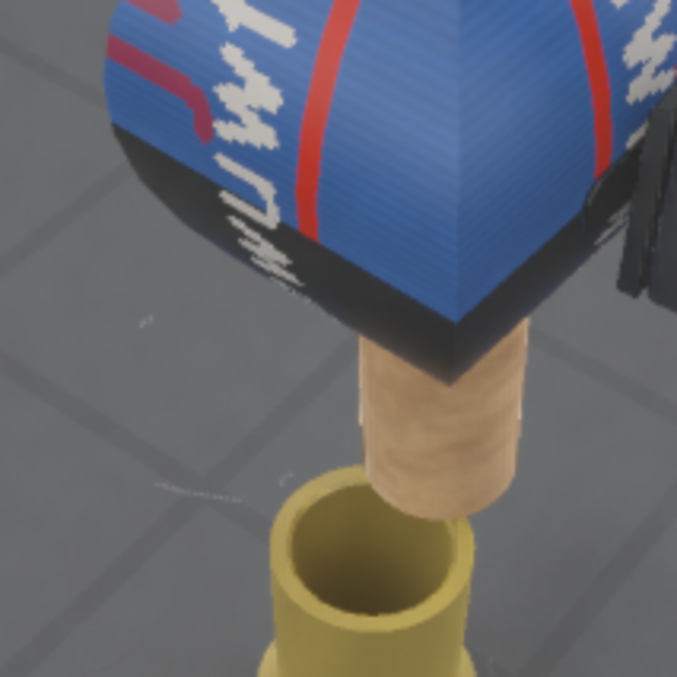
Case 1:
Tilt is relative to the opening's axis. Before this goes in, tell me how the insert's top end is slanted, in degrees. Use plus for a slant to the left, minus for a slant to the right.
+2°
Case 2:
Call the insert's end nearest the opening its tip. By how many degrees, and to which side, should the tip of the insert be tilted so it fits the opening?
2° to the left
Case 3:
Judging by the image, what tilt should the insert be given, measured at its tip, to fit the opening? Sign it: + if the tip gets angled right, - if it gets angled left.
-2°
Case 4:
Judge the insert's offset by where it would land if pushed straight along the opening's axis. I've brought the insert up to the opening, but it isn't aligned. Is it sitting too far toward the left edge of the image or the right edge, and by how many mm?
The right edge, 5 mm
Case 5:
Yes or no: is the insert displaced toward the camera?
No
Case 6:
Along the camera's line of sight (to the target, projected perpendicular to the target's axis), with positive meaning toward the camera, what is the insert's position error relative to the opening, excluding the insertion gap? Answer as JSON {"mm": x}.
{"mm": -9}
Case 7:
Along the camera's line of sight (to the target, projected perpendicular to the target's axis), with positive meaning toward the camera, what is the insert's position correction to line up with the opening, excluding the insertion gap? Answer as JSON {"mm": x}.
{"mm": 9}
